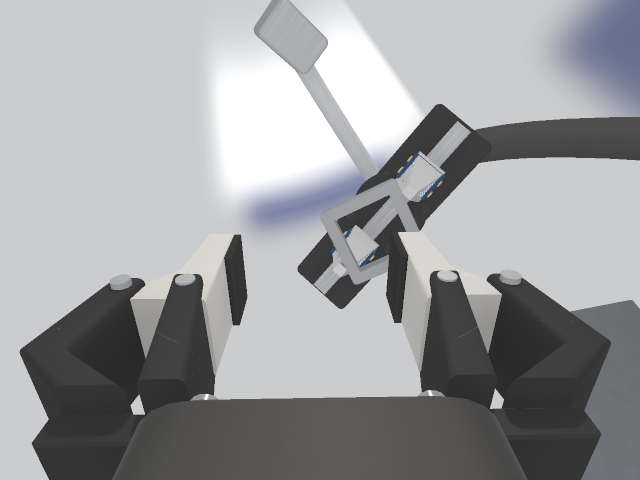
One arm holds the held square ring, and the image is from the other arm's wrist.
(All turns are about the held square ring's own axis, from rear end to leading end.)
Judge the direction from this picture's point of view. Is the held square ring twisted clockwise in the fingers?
Yes
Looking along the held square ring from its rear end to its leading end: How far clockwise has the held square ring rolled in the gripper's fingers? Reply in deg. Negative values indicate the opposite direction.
-24.0
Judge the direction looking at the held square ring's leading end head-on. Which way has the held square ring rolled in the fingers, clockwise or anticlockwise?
Clockwise
